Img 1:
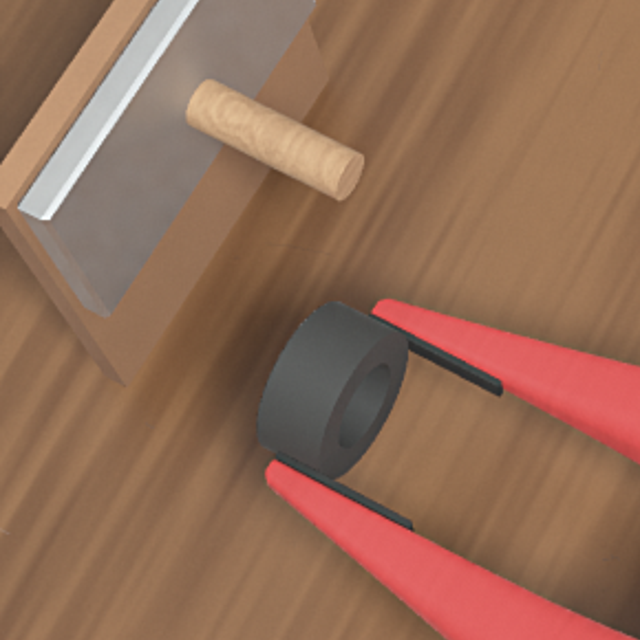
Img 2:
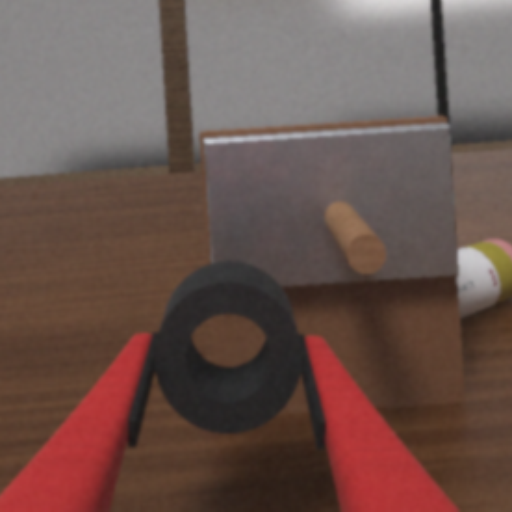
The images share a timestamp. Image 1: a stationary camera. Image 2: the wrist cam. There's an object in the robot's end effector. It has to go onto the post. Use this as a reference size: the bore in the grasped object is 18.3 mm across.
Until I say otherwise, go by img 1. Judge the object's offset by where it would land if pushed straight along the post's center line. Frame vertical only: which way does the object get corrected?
Toward the top

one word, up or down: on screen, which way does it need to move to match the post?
up

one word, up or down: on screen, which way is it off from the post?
down

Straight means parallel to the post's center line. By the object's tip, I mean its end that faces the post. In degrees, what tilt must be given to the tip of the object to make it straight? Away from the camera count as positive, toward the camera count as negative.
-2°

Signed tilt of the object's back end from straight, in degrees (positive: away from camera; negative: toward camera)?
-2°
